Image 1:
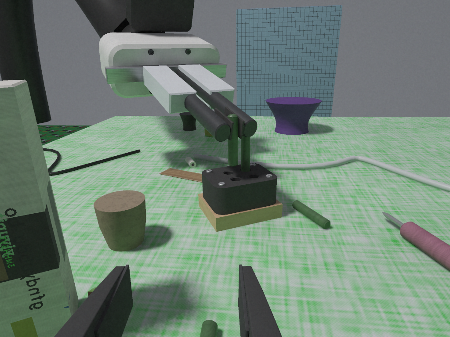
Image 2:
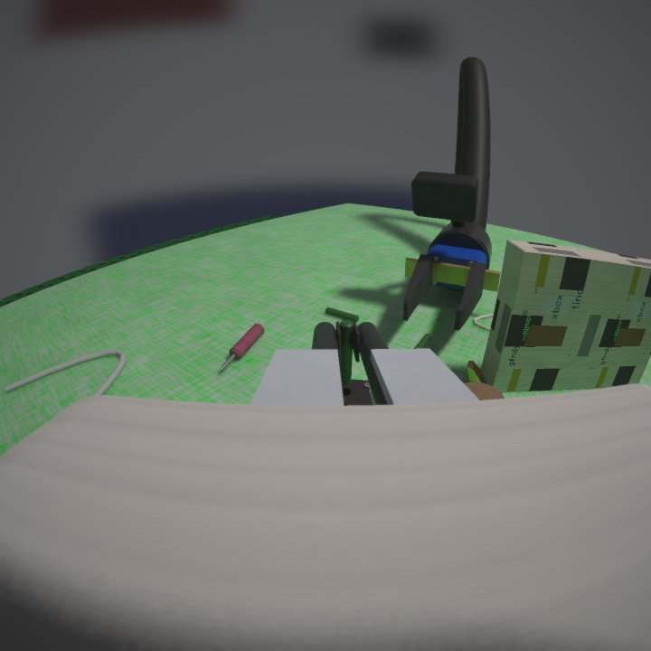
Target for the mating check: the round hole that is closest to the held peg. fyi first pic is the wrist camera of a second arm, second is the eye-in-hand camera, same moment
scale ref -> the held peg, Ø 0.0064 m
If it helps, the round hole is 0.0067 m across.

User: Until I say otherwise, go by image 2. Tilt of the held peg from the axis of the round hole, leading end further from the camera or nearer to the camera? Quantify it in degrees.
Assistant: 0°

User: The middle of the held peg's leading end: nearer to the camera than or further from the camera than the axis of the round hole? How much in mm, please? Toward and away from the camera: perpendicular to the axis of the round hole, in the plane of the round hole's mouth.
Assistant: nearer, 3.9 mm

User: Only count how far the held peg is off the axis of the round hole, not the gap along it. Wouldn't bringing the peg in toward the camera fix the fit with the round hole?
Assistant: No
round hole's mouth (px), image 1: (235, 178)
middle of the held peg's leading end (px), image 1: (233, 165)
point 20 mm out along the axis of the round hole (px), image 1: (235, 150)
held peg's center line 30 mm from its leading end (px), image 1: (232, 120)
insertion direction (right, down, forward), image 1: [0.02, 0.94, 0.35]
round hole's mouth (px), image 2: (344, 391)
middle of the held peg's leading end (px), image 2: (344, 382)
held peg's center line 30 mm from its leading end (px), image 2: (346, 329)
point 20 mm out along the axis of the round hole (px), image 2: (345, 358)
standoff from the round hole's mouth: 8.3 mm
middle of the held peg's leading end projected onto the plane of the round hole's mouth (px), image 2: (344, 395)
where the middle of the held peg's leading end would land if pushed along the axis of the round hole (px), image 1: (233, 177)
